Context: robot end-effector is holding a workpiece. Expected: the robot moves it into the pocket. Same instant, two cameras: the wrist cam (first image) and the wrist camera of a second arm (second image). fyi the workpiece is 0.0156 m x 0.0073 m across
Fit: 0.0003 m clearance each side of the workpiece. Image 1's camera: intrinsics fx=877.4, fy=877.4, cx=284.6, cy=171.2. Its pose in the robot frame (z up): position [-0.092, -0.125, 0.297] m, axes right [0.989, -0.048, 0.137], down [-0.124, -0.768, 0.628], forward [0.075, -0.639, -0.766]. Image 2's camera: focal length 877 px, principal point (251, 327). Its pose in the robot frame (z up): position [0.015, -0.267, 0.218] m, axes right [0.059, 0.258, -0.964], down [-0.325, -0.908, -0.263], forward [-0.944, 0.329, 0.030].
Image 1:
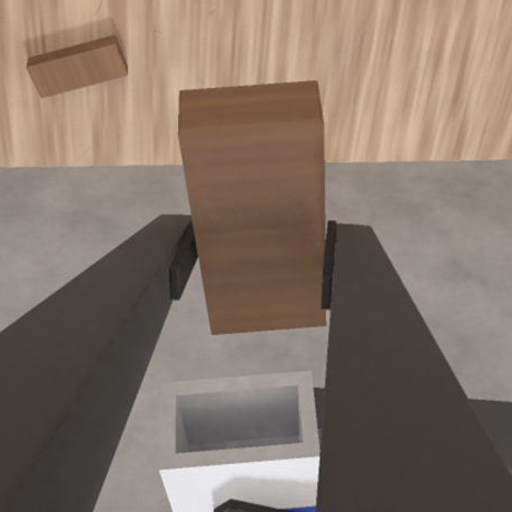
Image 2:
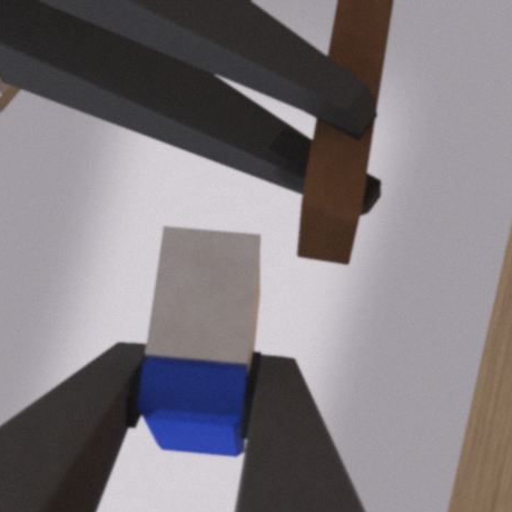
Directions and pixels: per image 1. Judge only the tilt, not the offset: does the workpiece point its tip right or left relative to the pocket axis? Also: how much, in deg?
0°
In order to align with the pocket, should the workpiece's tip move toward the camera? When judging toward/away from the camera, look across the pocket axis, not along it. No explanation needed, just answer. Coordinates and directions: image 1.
yes
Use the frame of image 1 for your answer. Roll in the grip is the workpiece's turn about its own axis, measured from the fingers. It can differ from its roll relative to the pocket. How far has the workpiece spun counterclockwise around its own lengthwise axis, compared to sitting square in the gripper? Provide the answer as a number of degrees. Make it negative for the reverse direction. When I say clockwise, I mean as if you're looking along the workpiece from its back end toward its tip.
9
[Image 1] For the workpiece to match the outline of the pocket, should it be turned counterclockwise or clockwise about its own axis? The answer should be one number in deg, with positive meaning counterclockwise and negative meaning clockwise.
0
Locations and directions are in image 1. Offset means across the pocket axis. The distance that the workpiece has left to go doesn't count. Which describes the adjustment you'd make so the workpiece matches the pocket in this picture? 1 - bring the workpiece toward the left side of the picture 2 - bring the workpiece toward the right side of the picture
1
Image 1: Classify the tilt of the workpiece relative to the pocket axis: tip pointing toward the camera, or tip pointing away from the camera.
toward
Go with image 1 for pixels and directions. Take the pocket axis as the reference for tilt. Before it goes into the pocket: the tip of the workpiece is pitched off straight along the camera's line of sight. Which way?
Toward the lens
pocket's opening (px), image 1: (238, 418)
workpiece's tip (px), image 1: (267, 310)
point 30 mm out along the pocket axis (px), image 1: (219, 290)
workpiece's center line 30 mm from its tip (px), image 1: (253, 152)
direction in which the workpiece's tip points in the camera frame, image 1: [0.04, 0.71, 0.70]
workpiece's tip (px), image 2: (326, 237)
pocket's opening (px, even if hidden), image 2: (215, 263)
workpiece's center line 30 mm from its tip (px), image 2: (358, 46)
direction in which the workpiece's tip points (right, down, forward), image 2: [-0.18, 0.93, -0.33]
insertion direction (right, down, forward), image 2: [-0.10, 0.94, -0.33]
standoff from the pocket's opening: 2.8 mm
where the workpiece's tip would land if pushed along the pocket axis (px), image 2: (324, 257)
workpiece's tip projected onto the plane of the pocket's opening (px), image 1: (268, 321)
